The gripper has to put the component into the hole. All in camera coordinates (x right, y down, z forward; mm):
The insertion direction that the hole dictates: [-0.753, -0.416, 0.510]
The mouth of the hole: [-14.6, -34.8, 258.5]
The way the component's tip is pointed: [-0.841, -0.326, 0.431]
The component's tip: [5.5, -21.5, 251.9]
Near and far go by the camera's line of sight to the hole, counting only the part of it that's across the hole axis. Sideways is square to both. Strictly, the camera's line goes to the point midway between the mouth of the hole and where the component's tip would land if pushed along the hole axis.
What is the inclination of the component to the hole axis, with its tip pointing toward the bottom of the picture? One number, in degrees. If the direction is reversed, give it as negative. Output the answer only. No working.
+6
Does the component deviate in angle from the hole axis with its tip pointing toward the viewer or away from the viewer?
Toward
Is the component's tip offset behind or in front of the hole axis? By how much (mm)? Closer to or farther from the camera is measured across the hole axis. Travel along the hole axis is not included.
Behind, 6.3 mm
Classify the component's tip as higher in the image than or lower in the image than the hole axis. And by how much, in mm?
Lower, 2.7 mm
